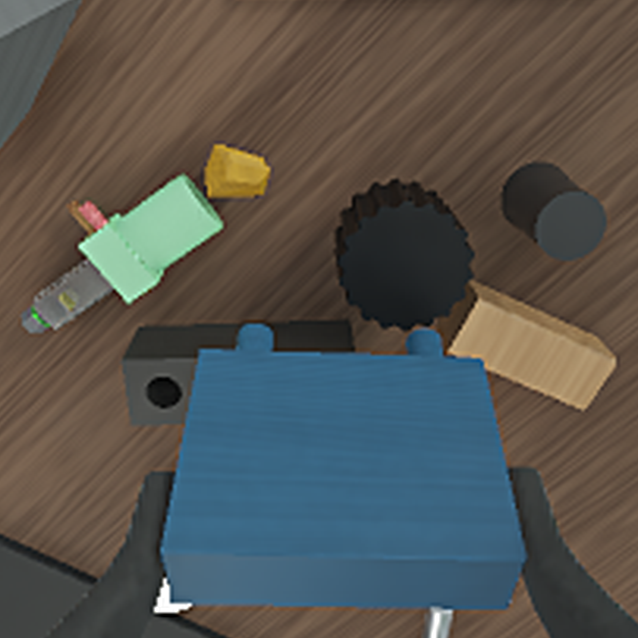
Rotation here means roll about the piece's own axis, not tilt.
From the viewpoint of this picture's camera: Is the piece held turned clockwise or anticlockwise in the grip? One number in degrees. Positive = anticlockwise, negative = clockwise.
-3
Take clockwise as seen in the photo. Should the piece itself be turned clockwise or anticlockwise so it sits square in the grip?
anticlockwise
